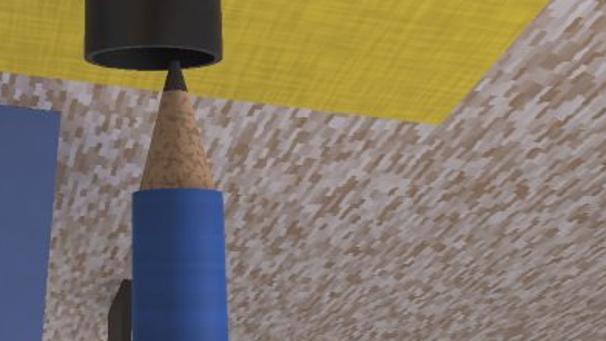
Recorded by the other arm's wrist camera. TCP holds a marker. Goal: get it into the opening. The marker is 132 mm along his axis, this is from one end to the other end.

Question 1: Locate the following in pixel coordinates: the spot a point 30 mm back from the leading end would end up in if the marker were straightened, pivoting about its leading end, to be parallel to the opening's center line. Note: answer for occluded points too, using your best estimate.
(176, 259)
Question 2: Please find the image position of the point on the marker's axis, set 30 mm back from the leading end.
(178, 259)
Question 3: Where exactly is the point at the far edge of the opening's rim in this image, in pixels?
(154, 69)
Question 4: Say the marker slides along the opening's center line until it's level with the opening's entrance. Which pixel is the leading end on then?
(174, 49)
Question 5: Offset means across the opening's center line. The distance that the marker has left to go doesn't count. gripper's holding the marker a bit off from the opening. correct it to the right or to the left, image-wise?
to the left
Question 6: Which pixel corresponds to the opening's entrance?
(153, 59)
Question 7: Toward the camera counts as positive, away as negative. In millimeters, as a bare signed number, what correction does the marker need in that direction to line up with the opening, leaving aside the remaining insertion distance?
-8.5
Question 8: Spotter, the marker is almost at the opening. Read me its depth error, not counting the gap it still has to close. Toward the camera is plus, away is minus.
+8.5 mm
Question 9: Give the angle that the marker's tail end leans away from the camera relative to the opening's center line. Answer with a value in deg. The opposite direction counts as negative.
-5
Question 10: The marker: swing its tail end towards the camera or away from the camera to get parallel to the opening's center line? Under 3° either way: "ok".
Away
